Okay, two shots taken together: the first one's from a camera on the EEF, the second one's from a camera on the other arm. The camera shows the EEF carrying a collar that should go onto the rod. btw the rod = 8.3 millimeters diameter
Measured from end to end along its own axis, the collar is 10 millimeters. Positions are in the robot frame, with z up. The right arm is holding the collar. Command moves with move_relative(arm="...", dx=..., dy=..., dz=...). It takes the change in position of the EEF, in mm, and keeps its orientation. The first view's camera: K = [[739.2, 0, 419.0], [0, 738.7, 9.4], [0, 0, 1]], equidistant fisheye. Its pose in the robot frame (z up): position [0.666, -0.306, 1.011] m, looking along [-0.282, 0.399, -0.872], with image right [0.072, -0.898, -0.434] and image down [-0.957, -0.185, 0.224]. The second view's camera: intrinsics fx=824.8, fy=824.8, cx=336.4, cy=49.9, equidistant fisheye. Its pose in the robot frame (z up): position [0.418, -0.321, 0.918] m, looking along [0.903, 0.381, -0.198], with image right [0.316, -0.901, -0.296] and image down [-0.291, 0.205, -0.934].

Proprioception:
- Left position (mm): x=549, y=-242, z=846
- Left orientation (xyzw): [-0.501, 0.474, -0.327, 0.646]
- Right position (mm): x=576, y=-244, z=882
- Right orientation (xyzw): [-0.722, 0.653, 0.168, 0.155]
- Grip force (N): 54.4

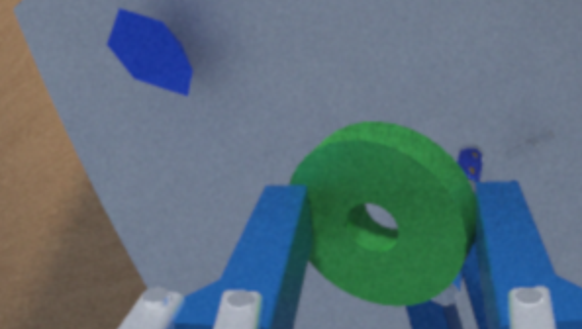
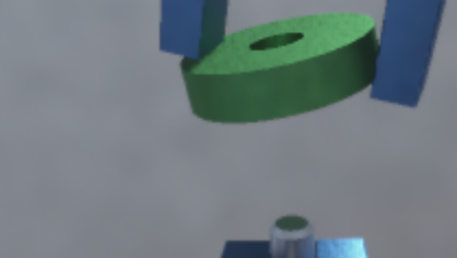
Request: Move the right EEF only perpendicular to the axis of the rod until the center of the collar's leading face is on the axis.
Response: move_relative(arm="right", dx=-34, dy=-14, dz=-4)
